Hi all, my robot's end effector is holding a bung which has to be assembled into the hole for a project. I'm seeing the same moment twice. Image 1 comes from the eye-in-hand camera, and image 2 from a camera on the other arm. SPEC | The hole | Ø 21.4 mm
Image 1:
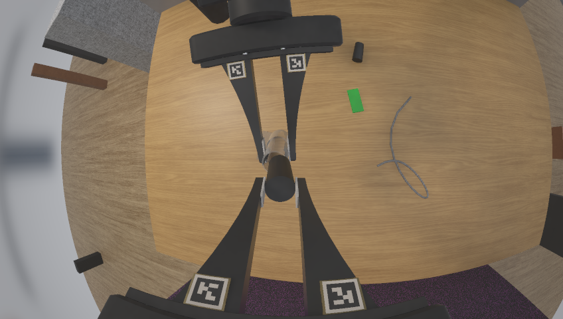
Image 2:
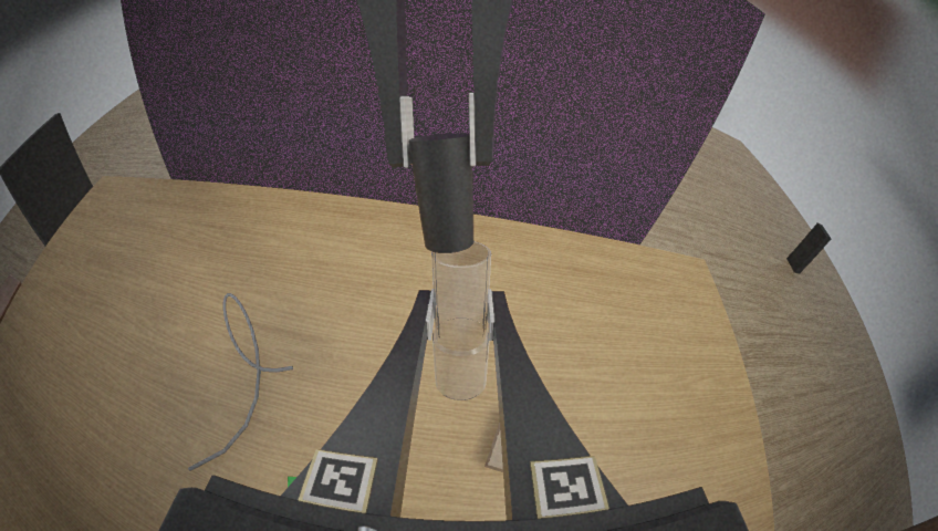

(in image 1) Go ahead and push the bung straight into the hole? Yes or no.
No. Swing the bung's rear end 5.1 deg left, pivoting on its tip. Move the bung 4.7 mm left and 1.0 mm away from the camera. Then push it straight in.
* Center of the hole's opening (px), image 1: (274, 163)
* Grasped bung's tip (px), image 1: (279, 164)
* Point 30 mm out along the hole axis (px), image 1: (271, 178)
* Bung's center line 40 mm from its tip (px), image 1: (280, 188)
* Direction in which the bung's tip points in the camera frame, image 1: [-0.01, -0.40, 0.92]
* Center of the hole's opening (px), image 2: (461, 252)
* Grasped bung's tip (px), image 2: (449, 242)
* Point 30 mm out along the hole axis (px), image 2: (462, 178)
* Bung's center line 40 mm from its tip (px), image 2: (440, 140)
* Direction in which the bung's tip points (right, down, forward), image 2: [0.07, 0.89, 0.45]
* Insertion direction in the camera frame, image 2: [-0.01, 0.87, 0.49]
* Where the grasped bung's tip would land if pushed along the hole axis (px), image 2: (449, 251)
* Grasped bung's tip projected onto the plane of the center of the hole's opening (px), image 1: (279, 163)
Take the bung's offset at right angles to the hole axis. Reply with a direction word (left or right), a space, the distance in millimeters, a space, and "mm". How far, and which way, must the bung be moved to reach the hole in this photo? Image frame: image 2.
right 4.8 mm
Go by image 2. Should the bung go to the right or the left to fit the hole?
It should go to the right.
